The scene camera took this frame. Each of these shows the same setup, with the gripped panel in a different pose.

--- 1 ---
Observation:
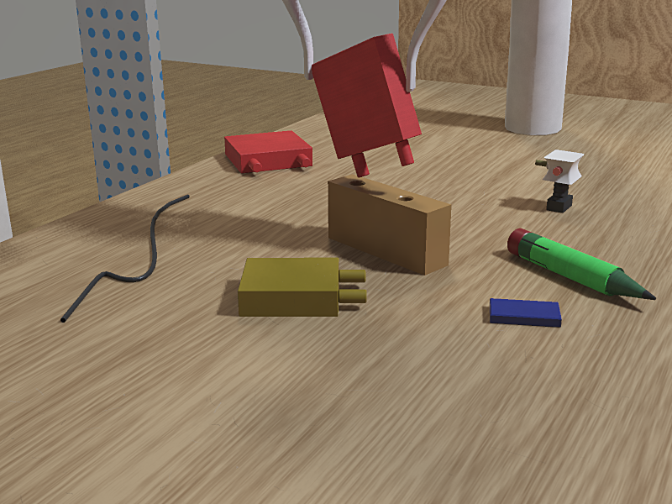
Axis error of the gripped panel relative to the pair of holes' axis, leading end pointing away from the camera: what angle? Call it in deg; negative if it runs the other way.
-15
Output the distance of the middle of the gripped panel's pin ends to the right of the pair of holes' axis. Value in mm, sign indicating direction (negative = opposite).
+3
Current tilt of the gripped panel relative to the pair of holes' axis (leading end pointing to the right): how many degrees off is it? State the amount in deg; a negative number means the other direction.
+17
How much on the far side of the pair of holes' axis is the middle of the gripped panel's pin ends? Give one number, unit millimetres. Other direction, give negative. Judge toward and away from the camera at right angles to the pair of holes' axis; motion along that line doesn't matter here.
+4
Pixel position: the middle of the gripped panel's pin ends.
[385, 170]
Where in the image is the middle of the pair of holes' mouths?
[380, 190]
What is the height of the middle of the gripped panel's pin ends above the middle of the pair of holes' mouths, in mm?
12 mm

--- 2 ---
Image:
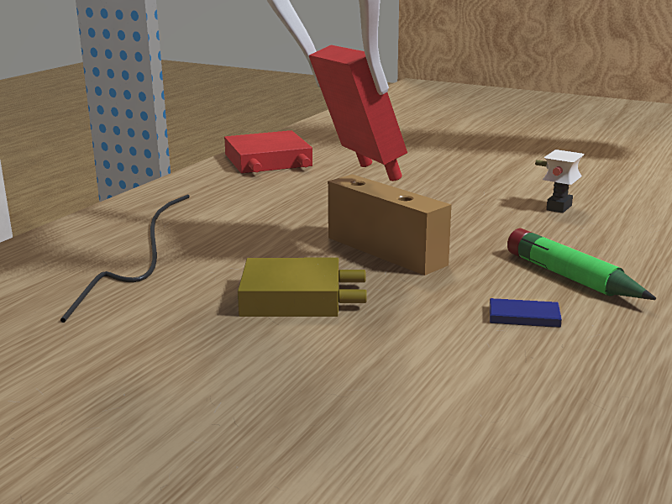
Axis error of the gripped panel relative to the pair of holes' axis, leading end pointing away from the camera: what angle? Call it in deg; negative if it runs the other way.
+5
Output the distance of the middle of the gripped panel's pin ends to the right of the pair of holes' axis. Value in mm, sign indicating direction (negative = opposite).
0
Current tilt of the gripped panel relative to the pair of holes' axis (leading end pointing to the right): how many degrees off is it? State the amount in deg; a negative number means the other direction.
+19
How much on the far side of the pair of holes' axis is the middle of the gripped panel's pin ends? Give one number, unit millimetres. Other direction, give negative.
0
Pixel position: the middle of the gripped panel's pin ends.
[380, 171]
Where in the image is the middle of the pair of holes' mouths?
[380, 190]
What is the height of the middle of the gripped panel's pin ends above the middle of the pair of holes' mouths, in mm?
13 mm

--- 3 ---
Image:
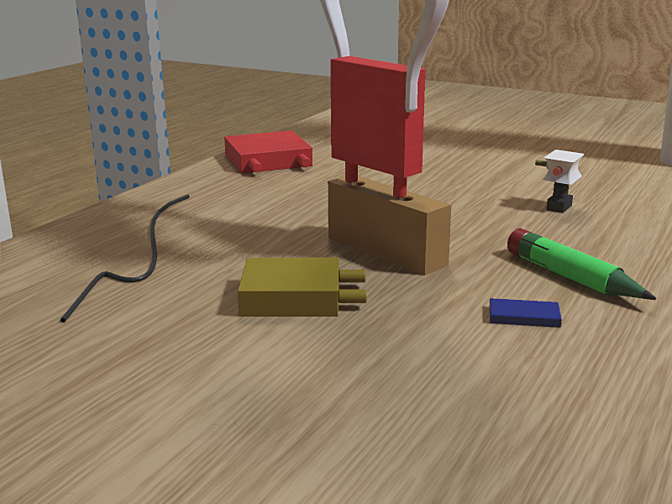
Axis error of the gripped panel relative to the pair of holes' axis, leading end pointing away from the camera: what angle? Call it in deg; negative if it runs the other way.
0
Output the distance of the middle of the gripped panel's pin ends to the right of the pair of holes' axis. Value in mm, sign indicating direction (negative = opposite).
-4
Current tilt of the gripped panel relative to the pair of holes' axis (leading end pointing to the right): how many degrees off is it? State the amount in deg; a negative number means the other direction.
0
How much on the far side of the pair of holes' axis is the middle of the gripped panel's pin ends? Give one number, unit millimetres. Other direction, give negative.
-1
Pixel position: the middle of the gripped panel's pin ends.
[375, 188]
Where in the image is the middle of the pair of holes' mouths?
[380, 190]
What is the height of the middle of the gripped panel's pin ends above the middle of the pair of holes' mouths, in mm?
2 mm

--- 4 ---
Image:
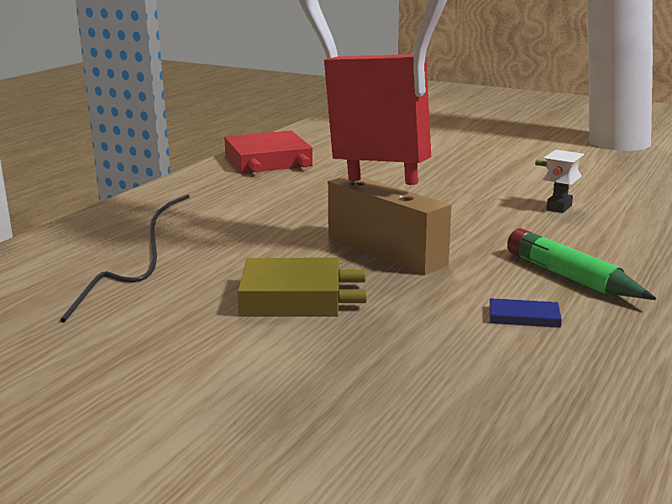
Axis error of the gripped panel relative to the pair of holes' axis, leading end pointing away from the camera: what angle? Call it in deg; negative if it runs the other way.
-4
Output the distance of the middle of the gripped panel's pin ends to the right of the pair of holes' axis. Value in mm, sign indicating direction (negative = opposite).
+1
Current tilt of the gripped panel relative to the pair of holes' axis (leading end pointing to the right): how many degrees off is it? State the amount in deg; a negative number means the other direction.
+5
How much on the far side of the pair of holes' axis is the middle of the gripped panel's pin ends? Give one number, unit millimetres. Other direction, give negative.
+5
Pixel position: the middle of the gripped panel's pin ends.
[382, 181]
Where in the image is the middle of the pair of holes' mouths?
[380, 190]
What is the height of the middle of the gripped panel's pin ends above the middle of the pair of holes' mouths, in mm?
4 mm

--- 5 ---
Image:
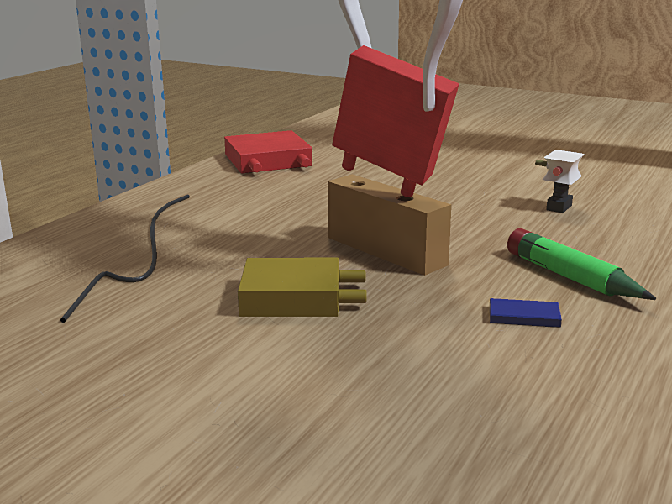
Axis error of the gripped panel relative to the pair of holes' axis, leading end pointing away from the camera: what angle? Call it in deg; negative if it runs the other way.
+16
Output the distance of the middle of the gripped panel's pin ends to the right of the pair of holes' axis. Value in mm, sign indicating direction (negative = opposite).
-2
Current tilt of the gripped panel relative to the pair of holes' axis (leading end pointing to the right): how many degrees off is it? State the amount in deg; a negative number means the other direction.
-11
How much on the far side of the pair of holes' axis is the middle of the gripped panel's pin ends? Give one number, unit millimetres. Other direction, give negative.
-2
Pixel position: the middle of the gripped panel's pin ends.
[376, 180]
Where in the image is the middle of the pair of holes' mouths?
[380, 190]
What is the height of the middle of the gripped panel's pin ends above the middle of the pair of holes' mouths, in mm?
8 mm

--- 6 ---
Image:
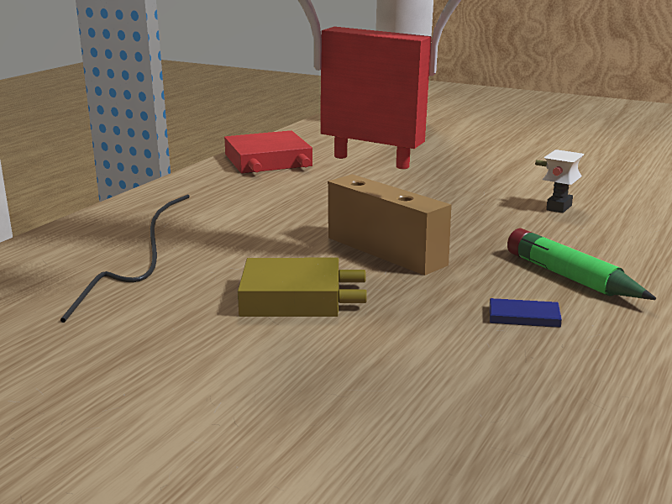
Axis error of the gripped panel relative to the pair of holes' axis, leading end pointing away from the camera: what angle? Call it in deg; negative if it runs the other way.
+2
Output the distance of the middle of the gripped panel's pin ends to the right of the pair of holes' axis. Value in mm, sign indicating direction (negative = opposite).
-6
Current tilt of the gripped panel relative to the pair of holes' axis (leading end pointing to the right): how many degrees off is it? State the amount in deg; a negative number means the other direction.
-1
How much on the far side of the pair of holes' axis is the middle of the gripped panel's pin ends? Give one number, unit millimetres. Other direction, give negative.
-7
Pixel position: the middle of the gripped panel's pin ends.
[371, 162]
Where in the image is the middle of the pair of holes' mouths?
[380, 190]
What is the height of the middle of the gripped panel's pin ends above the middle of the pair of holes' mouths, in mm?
21 mm

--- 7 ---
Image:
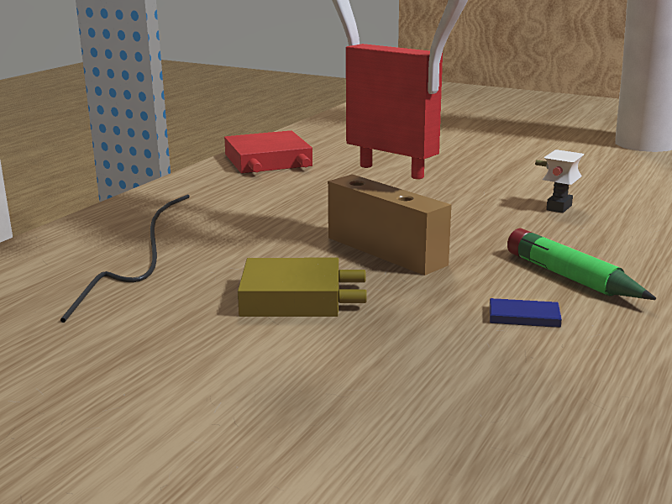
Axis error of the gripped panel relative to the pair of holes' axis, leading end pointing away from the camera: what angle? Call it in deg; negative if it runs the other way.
-1
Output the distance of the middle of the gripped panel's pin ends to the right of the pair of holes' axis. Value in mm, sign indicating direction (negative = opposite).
+7
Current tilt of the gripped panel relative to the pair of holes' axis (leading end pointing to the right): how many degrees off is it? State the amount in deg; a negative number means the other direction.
0
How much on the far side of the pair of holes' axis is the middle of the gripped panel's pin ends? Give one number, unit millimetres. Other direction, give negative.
+18
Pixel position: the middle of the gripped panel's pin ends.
[391, 171]
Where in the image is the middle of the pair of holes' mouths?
[380, 190]
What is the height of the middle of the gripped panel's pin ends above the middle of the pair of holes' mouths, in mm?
7 mm

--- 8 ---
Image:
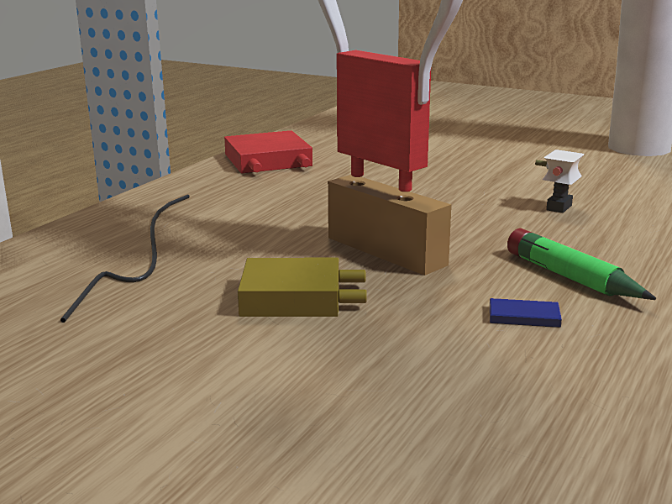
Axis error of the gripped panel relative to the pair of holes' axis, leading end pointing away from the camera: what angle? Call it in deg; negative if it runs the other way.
0
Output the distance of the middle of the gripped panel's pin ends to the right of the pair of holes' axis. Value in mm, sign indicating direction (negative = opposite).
0
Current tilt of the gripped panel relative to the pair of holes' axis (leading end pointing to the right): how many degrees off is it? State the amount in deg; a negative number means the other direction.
0
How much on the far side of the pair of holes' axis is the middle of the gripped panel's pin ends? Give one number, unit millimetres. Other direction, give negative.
0
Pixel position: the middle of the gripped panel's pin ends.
[380, 182]
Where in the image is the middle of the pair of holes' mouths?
[380, 190]
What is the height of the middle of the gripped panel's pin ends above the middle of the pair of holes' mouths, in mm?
5 mm
